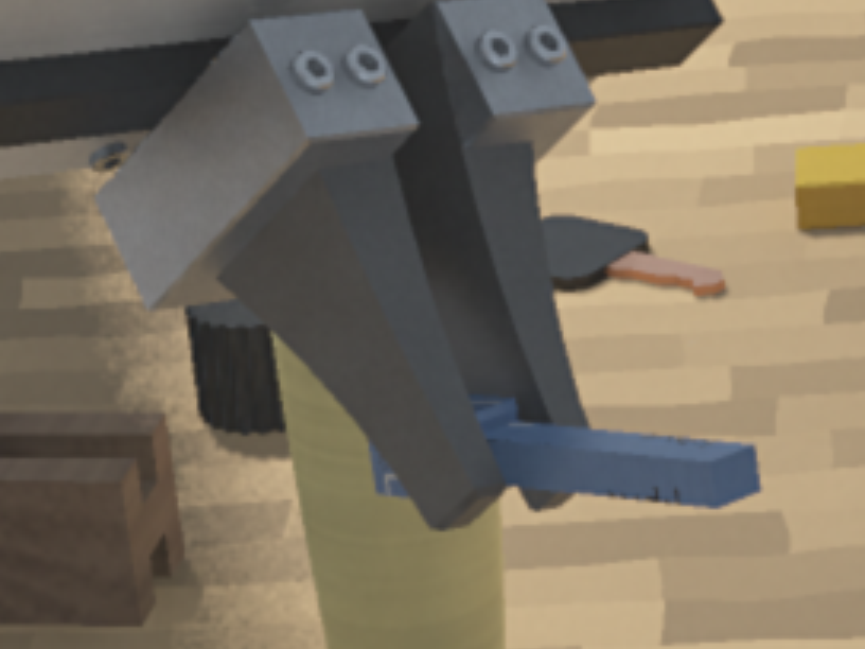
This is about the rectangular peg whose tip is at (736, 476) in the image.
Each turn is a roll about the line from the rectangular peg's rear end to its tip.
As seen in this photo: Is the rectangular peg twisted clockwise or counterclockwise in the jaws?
Counterclockwise
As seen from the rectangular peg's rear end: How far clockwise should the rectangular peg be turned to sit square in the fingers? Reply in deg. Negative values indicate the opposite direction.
-7
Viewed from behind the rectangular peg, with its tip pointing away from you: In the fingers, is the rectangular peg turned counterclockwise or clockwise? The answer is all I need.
Clockwise
